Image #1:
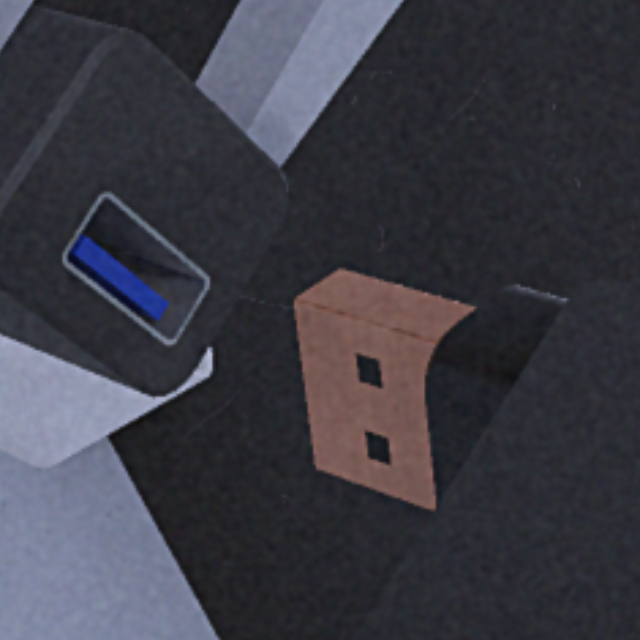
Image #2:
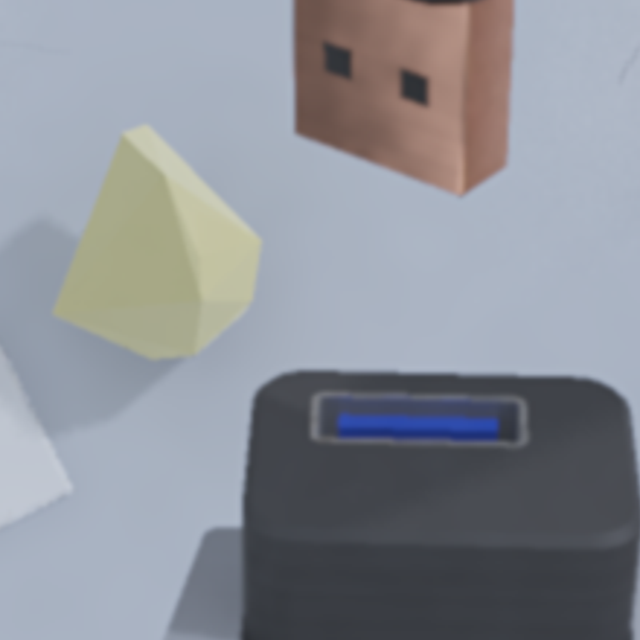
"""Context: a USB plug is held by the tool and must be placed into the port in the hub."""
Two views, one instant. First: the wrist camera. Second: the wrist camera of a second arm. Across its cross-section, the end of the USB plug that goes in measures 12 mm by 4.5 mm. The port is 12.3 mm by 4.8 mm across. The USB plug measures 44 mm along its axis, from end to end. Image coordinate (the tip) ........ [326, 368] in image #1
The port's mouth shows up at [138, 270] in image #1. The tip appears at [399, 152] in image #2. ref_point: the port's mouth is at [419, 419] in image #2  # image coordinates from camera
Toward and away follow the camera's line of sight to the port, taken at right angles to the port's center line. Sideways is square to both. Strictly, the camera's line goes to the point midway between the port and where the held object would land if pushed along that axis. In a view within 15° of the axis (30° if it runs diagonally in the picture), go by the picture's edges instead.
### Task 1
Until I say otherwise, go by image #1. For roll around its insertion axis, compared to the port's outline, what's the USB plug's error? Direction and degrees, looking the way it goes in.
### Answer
Clockwise 37°
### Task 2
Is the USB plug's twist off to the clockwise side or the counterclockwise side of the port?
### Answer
clockwise
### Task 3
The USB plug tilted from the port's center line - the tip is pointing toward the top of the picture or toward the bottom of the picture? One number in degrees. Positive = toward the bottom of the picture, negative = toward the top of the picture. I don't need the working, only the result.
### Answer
+2
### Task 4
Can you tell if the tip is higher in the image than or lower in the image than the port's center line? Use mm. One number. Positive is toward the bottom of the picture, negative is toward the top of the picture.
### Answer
+1.7
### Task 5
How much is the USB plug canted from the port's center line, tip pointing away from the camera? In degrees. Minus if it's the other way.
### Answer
-1
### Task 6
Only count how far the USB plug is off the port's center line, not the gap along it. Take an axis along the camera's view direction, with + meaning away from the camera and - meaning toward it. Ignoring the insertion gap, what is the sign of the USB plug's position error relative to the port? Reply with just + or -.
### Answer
+
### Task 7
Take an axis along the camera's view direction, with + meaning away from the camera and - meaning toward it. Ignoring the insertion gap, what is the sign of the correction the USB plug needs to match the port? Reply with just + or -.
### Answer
-
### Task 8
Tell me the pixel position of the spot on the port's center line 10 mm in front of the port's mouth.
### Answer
[245, 309]
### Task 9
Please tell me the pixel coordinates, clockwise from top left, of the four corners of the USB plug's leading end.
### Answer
[290, 298], [339, 266], [360, 433], [313, 470]
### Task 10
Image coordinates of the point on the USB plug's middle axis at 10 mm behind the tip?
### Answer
[454, 409]
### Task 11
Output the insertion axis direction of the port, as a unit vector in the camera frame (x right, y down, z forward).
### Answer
[-0.82, -0.16, 0.55]
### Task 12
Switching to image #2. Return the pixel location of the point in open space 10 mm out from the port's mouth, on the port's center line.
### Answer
[425, 272]
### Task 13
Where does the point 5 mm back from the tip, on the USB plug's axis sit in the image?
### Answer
[400, 70]
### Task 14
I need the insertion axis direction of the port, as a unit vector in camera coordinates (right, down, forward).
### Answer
[0.00, 0.79, 0.62]
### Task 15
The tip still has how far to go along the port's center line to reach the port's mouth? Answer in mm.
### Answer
16.8 mm
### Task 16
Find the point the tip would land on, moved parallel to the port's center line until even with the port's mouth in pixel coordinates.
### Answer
[391, 407]
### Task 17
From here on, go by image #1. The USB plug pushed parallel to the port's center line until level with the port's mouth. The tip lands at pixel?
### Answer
[142, 299]
